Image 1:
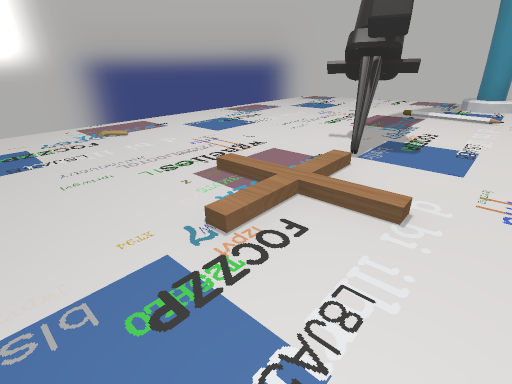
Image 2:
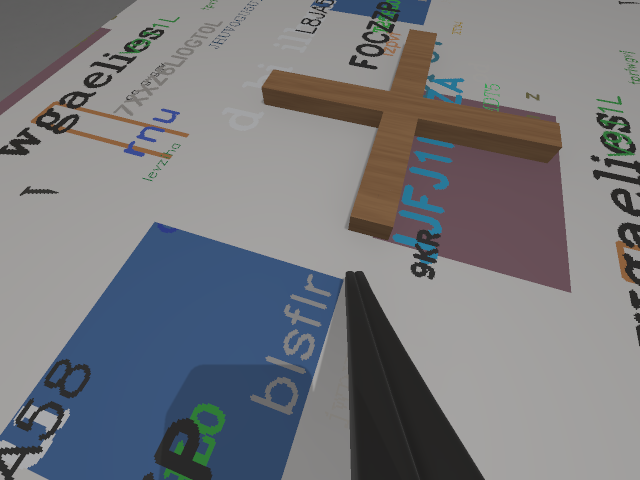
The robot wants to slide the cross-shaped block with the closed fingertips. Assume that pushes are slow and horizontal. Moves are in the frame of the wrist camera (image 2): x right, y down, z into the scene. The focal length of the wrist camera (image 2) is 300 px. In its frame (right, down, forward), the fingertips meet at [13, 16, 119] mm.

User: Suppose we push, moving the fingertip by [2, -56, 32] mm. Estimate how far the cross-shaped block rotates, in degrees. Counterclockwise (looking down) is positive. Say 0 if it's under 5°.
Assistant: -11

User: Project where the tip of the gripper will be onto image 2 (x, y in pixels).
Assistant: [350, 159]

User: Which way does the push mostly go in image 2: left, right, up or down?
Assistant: up

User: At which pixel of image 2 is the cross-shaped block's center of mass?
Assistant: [401, 113]

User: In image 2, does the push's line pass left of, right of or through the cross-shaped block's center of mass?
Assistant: Left of it

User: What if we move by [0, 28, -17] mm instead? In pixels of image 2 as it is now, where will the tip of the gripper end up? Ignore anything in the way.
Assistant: [359, 368]
